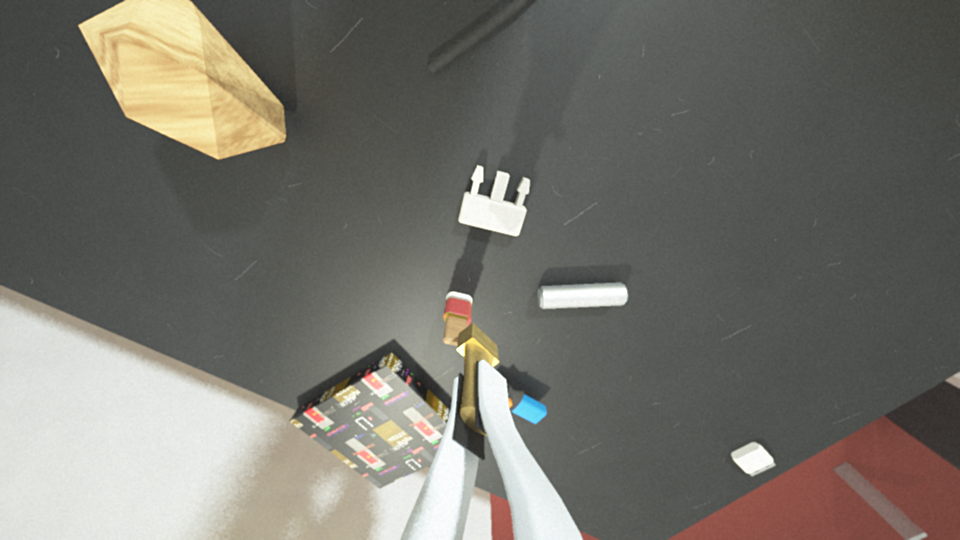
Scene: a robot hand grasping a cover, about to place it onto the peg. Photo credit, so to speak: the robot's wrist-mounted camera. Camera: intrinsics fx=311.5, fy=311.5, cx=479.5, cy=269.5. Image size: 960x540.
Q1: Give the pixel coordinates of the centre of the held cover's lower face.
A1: (477, 339)

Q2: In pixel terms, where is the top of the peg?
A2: (454, 343)

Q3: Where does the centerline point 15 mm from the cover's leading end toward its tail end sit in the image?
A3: (478, 357)

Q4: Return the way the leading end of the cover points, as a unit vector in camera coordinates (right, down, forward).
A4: [-0.02, -0.39, 0.92]

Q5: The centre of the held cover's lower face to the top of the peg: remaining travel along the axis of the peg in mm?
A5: 10 mm

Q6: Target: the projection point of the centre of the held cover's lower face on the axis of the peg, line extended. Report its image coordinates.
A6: (453, 354)

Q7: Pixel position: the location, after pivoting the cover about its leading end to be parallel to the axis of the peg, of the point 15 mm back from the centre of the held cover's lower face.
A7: (477, 357)

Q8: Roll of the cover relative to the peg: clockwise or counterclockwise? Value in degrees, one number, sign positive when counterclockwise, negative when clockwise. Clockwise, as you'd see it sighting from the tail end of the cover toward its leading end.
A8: -34

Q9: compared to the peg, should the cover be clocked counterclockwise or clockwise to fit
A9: counterclockwise

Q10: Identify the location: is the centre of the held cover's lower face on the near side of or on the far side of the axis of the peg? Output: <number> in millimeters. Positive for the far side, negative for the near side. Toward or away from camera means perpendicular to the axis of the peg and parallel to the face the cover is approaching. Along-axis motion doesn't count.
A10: -11

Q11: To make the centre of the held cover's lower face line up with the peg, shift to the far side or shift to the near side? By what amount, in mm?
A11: far side, 11 mm

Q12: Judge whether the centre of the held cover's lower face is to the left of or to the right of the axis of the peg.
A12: right

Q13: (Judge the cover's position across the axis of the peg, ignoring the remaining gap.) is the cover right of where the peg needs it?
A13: yes

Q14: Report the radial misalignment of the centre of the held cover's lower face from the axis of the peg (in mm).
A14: 18 mm
